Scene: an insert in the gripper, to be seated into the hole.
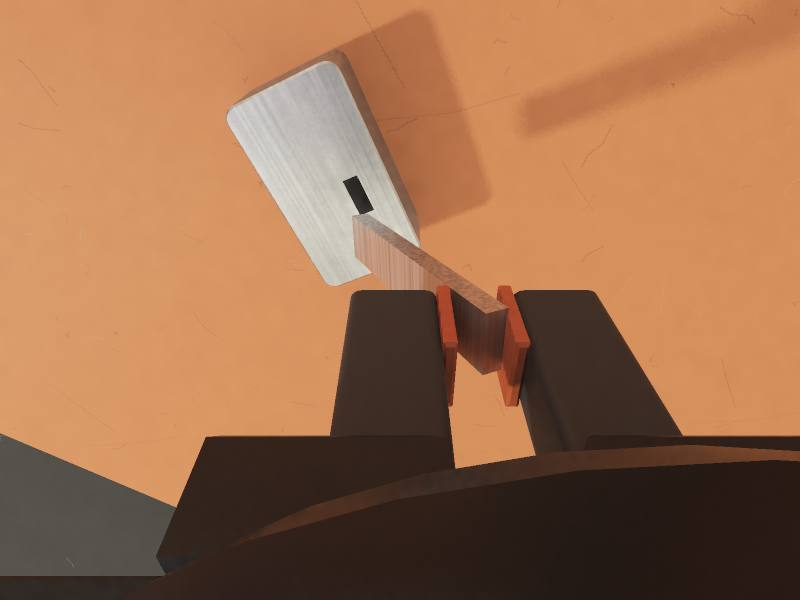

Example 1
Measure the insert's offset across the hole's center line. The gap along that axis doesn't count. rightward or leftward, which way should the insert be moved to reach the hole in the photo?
leftward
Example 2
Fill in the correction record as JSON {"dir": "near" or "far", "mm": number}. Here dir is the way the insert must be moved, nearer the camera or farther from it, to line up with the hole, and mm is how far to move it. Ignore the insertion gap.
{"dir": "near", "mm": 2}
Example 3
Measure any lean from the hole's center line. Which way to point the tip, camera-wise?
Toward the camera.
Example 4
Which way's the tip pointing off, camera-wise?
Away from the camera.
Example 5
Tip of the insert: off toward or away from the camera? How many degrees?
Away, 14°
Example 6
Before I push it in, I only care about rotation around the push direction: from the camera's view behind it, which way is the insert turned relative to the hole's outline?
Clockwise
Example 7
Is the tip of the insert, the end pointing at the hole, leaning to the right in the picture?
No
